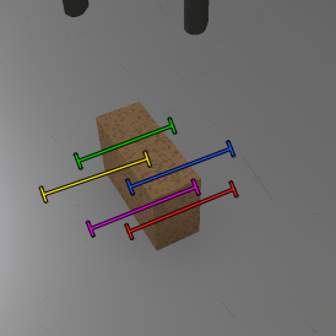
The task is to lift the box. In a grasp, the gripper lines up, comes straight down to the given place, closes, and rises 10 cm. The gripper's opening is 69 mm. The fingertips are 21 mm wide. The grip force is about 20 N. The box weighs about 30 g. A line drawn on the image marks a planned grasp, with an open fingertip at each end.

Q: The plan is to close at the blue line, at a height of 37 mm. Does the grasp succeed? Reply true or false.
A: false
